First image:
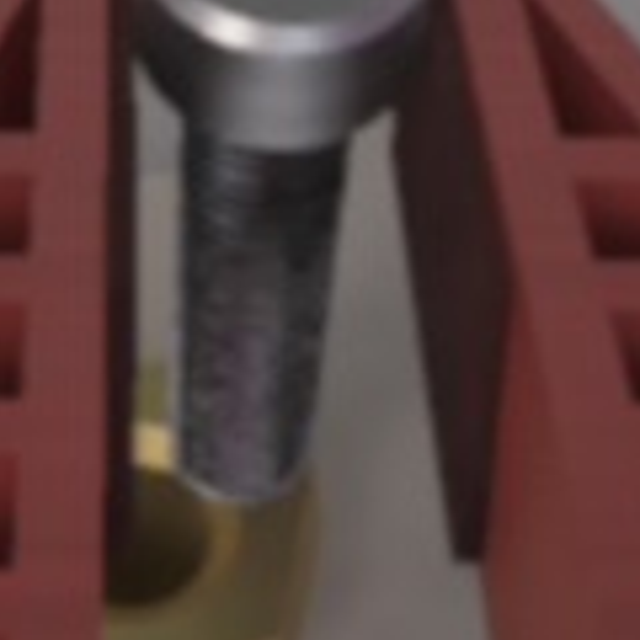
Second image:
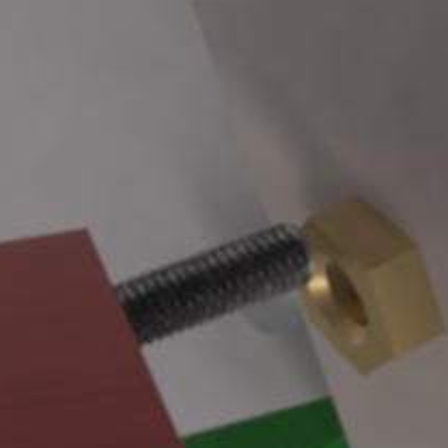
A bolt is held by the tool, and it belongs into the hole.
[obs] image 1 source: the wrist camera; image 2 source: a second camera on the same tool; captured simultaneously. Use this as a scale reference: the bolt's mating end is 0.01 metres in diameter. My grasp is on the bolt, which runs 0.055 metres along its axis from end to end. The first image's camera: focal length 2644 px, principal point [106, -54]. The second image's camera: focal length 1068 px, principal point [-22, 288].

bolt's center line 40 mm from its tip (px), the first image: [270, 89]

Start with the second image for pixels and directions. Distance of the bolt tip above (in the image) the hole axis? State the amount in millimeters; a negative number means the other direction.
8

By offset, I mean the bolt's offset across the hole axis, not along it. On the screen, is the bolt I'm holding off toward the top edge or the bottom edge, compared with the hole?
top
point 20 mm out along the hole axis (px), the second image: [217, 359]
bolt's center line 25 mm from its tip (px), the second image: [142, 310]
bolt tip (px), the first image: [238, 441]
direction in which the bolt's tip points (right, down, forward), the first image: [-0.01, 0.63, 0.78]
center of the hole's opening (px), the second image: [336, 299]

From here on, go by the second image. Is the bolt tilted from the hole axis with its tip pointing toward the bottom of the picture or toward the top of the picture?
down

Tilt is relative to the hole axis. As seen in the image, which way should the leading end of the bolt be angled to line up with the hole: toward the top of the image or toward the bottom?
top
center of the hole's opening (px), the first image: [131, 521]
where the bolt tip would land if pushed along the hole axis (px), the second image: [311, 245]
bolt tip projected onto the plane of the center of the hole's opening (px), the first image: [241, 459]
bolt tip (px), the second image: [296, 252]

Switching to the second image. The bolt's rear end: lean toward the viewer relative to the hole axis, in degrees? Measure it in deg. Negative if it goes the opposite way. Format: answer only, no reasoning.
5

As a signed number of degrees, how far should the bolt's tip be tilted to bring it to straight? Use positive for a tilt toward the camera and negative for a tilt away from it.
+5°
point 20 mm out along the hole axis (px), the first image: [92, 369]
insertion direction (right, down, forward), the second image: [0.89, -0.43, 0.13]
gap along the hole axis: 3 mm
